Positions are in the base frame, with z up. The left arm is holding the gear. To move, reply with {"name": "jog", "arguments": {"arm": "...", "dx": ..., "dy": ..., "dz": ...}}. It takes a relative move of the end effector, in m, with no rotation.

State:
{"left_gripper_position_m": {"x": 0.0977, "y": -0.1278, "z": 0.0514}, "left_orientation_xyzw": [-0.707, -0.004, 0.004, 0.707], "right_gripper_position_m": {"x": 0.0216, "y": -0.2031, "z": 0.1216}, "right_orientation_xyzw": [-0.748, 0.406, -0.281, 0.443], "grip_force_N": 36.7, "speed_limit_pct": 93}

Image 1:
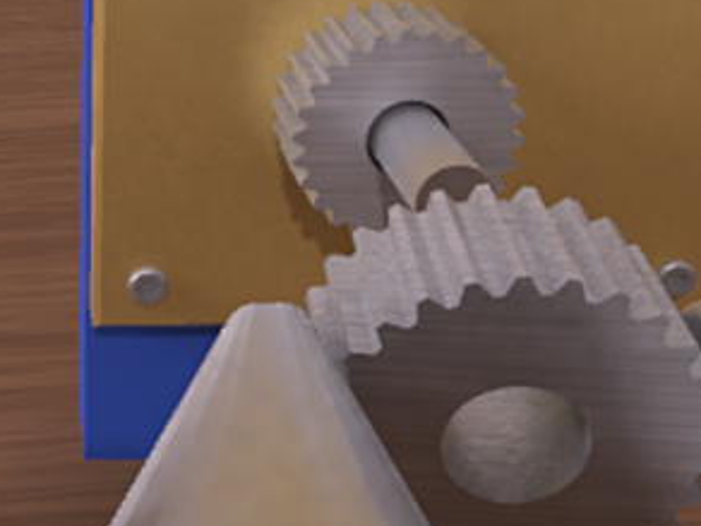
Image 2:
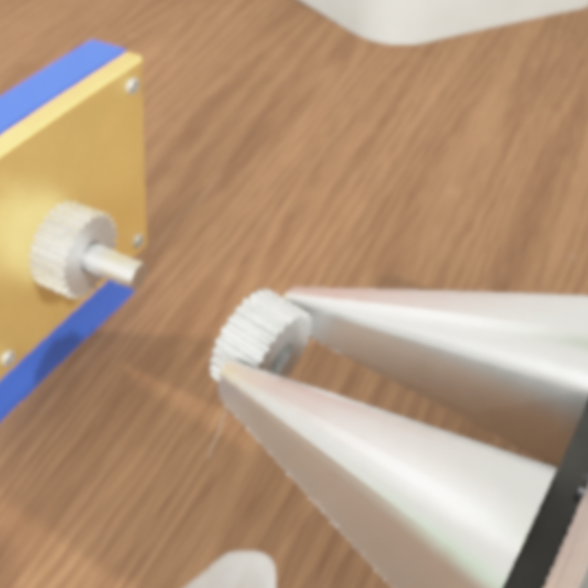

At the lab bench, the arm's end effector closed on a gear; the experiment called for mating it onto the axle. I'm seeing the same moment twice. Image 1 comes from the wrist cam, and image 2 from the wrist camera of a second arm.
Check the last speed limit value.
93%

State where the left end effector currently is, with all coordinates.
{"x": 0.0977, "y": -0.1278, "z": 0.0514}

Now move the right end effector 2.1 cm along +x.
{"name": "jog", "arguments": {"arm": "right", "dx": 0.0210, "dy": 0.0000, "dz": 0.0000}}
